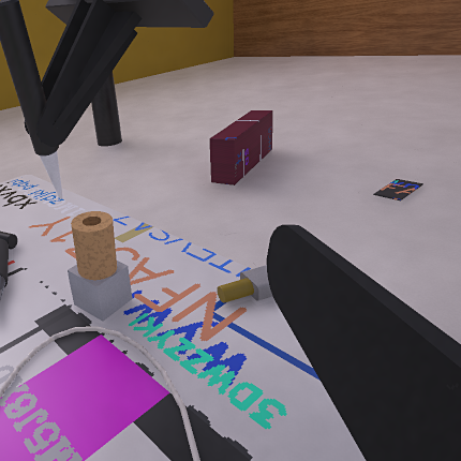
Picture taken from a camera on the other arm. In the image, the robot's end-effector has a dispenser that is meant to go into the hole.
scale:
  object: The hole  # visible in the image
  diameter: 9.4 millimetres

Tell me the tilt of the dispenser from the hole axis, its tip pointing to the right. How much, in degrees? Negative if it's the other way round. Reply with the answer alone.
6
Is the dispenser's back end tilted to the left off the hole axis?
Yes
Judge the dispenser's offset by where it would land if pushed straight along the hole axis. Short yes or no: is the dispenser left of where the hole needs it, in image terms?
Yes
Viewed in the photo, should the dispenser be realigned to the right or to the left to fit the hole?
Right
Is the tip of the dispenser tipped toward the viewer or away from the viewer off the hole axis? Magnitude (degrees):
Away, 6°
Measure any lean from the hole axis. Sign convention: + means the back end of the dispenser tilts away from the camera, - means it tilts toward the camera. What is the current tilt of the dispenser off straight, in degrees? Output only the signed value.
-6
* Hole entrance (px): (91, 221)
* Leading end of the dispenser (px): (61, 198)
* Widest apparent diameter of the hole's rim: 19 px
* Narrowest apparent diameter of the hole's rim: 9 px
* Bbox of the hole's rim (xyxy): [82, 216, 101, 225]
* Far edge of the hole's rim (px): (90, 216)
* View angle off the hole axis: 61°
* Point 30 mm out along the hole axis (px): (84, 163)
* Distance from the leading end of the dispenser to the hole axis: 13.0 mm
